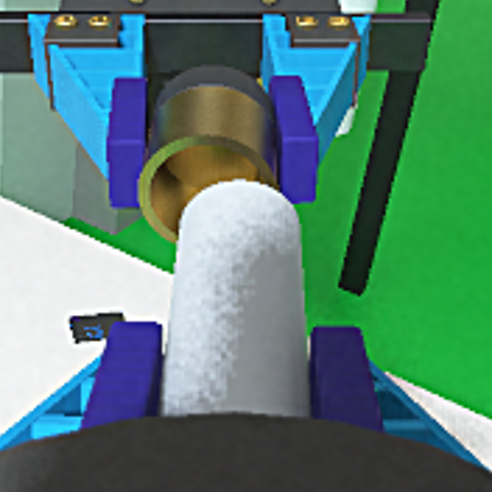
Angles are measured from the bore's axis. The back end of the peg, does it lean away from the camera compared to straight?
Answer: Yes

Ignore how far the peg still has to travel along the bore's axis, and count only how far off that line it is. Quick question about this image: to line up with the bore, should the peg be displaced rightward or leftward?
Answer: It should be displaced leftward.

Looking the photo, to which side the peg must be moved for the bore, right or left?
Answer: Left
